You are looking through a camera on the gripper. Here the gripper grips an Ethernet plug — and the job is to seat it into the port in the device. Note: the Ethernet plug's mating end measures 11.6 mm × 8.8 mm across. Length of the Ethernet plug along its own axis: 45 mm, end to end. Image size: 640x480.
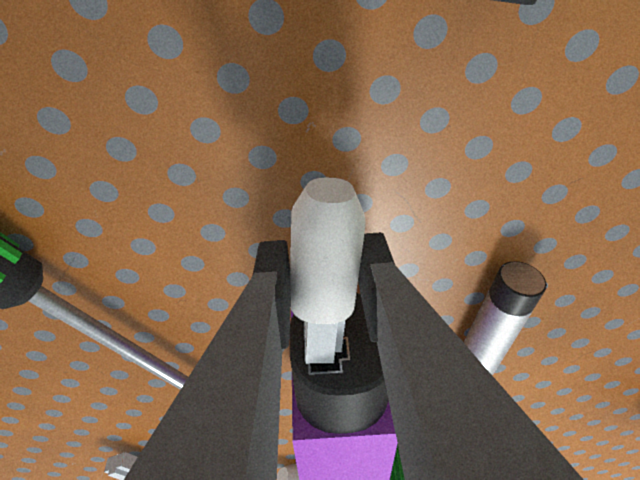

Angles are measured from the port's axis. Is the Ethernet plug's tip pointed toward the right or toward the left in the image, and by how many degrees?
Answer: Toward the left, 5°

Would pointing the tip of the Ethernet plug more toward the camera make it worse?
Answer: Yes

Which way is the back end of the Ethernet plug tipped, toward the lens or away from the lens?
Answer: Away from the lens

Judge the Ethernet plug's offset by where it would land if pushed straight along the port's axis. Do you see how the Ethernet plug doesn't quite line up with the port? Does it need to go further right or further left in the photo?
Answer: It needs to go further right.

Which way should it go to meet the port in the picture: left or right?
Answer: Right

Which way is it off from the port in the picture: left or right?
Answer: Left
